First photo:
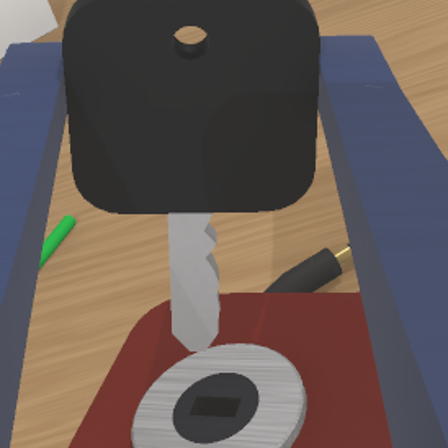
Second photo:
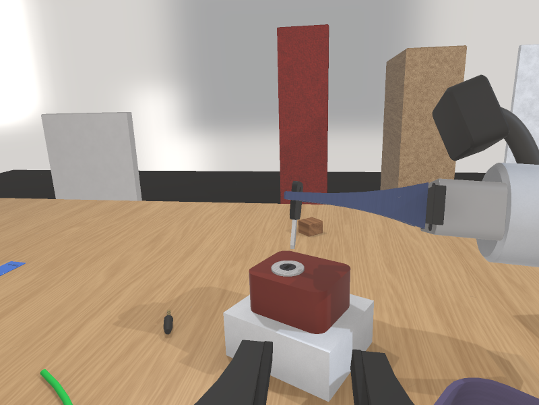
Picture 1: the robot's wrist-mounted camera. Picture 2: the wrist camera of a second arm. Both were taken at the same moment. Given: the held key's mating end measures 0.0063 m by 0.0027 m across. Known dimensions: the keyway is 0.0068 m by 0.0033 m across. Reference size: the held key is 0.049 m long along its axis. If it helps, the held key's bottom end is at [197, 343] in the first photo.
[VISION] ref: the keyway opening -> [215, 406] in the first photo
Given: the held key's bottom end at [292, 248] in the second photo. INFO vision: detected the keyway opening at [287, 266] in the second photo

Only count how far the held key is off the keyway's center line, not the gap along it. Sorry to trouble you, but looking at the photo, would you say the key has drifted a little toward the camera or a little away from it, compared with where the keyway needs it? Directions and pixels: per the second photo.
away

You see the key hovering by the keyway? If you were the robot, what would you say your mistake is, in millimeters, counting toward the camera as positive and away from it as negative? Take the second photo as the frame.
-1.2 mm

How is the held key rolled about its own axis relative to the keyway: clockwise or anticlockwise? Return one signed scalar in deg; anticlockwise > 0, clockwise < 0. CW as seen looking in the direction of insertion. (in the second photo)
+21

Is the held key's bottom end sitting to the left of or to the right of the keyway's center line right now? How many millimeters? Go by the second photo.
Right, 3.7 mm

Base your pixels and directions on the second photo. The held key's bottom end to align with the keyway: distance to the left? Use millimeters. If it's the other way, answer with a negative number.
+3.7

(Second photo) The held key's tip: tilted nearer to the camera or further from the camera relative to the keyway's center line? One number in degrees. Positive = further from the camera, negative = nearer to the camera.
-16

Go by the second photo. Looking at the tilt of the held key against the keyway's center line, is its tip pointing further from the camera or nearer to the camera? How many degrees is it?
Nearer, 16°
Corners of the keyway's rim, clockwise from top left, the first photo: [197, 396], [242, 398], [234, 417], [188, 415]
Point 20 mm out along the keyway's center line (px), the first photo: [167, 291]
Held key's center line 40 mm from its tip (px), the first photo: [191, 64]
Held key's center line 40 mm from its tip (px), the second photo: [297, 194]
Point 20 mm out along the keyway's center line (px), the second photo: [287, 241]
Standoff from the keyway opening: 13.6 mm
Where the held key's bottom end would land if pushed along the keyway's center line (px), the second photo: [292, 266]
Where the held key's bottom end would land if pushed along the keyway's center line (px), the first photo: [229, 422]

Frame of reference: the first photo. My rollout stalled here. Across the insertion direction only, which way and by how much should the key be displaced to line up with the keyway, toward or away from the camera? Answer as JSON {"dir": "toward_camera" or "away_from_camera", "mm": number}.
{"dir": "away_from_camera", "mm": 3.7}
